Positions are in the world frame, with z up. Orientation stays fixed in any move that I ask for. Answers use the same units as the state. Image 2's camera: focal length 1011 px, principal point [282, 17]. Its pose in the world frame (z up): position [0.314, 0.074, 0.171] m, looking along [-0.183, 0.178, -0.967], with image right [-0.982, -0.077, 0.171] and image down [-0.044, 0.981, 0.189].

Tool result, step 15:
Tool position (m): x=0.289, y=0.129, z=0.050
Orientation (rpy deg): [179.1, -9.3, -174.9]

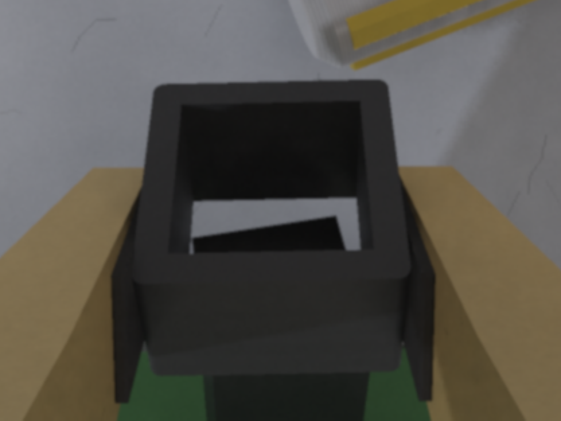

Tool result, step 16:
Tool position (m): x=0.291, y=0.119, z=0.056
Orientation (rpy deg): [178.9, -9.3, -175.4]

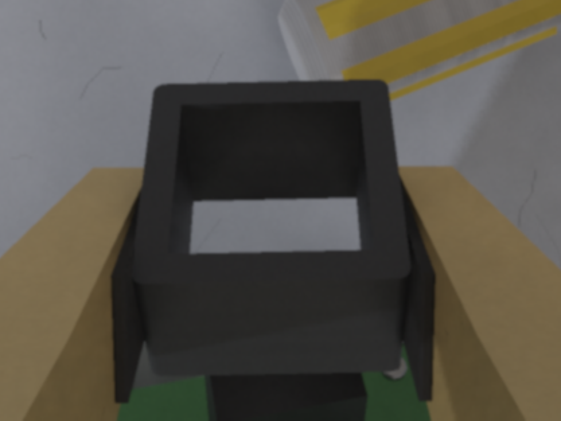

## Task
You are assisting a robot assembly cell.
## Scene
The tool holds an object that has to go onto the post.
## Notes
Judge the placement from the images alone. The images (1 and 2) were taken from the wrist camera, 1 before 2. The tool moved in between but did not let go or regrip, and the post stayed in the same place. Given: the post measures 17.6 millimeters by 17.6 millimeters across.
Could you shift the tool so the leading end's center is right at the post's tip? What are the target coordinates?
x=0.289, y=0.130, z=0.052
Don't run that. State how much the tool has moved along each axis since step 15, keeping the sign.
x=0.002, y=-0.010, z=0.006
